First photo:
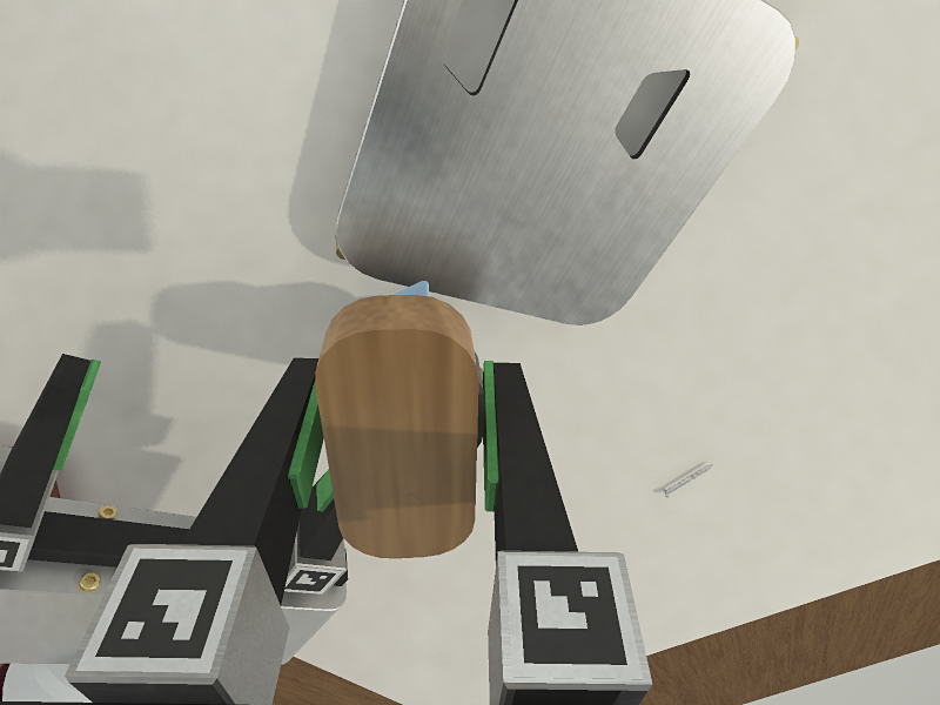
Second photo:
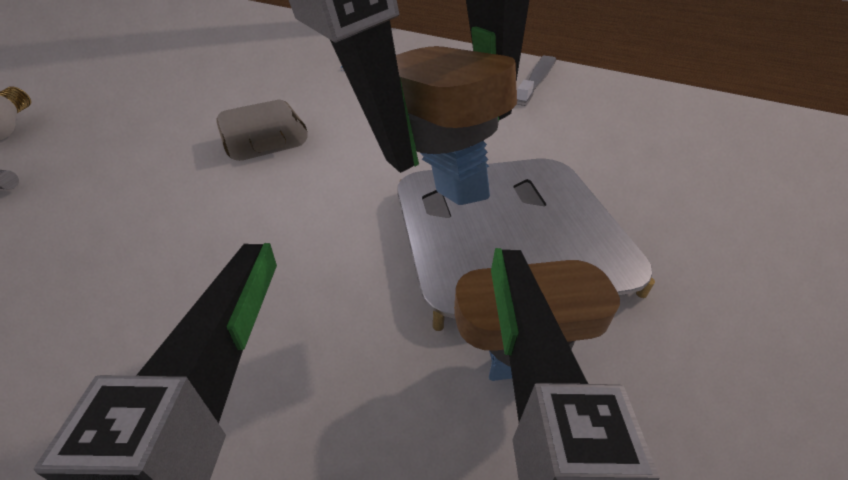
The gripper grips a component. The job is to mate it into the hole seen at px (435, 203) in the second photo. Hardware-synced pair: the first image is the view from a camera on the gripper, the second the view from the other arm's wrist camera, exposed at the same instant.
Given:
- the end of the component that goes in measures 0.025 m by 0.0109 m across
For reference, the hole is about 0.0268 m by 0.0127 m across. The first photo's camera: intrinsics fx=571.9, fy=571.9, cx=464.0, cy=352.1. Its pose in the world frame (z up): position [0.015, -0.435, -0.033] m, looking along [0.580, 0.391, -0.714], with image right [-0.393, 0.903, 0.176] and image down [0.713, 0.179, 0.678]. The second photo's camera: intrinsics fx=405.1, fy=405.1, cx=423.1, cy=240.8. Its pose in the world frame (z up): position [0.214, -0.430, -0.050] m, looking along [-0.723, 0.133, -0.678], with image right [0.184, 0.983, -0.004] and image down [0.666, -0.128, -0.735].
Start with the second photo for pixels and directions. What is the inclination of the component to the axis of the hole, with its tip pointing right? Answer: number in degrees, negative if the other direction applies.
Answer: 11
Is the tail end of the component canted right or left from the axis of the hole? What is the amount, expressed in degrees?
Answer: left, 11°
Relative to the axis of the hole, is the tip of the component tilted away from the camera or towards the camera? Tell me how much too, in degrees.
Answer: towards, 4°
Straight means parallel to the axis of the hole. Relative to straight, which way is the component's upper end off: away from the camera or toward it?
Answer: Its upper end is off away from the camera.
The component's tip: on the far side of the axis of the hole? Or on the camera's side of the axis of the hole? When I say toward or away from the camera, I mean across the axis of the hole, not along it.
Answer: camera's side
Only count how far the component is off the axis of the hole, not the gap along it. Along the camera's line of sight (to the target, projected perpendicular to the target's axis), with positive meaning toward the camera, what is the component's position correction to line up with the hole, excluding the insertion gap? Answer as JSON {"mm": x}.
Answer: {"mm": -55.0}
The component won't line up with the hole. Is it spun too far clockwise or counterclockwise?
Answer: It's spun 22° too far counterclockwise.
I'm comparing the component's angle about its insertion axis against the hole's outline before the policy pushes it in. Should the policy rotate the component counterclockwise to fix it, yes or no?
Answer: No.
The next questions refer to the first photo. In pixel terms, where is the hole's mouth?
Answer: x=476, y=36
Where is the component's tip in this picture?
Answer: x=407, y=325
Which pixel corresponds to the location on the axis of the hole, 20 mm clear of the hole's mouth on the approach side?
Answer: x=493, y=61
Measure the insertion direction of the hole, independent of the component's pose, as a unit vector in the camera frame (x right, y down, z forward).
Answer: [-0.18, -0.68, 0.71]
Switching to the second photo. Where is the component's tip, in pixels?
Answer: x=458, y=192
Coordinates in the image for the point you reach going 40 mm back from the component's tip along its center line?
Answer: x=440, y=83
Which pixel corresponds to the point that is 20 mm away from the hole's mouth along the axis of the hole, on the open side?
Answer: x=435, y=173
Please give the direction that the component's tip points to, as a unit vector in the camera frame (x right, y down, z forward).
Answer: [0.19, 0.78, 0.60]
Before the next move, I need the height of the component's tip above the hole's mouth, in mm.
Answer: 48.0 mm
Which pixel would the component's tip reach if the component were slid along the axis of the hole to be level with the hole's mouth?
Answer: x=452, y=278
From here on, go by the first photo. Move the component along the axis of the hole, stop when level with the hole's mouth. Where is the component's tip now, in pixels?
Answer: x=390, y=223
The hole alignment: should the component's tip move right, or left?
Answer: right
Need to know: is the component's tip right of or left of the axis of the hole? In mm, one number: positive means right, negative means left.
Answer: -37.6
